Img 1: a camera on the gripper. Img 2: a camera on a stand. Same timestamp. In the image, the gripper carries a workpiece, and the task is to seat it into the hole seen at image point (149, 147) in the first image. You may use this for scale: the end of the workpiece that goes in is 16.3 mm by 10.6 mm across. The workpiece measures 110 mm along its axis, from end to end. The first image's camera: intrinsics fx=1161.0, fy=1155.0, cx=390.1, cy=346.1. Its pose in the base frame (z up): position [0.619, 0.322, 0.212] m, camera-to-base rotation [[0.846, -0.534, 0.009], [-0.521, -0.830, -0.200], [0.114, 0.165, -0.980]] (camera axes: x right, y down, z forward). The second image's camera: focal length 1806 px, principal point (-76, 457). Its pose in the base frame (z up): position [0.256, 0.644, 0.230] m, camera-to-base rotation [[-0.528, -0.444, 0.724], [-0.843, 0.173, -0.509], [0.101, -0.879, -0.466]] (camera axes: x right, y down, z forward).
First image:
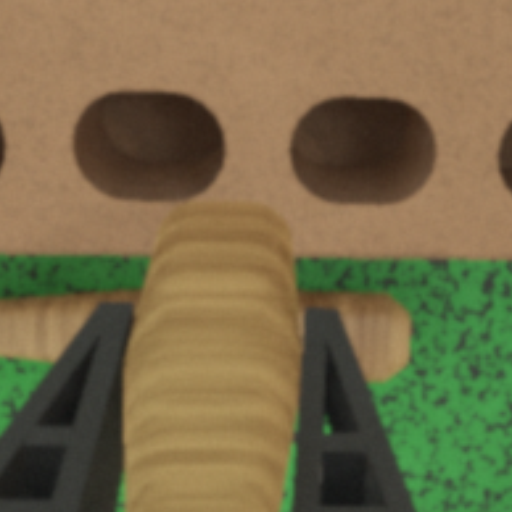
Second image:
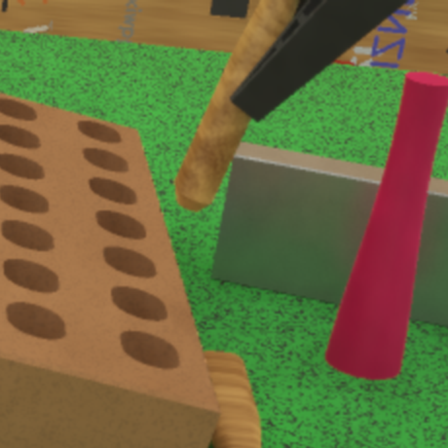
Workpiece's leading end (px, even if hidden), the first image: (226, 232)
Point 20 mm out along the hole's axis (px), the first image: (136, 171)
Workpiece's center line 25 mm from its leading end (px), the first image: (219, 306)
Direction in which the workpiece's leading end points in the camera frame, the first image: [-0.10, -0.40, 0.91]
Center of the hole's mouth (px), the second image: (139, 303)
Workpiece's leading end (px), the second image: (187, 204)
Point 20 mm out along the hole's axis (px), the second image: (162, 238)
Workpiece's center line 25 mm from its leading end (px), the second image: (224, 122)
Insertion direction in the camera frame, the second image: [-0.26, 0.85, 0.45]
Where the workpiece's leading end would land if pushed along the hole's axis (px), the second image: (155, 292)
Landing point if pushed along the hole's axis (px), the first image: (230, 190)
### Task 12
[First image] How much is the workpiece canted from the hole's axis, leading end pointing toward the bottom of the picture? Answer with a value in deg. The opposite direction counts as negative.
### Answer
-5.0
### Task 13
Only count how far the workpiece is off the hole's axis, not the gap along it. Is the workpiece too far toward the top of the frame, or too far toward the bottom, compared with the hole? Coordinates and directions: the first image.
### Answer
Too far toward the bottom
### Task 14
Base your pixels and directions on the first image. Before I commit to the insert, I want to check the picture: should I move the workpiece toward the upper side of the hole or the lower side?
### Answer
Move it toward the upper side in the picture.
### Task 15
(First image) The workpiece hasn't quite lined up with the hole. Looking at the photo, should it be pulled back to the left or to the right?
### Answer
It should be pulled back to the left.
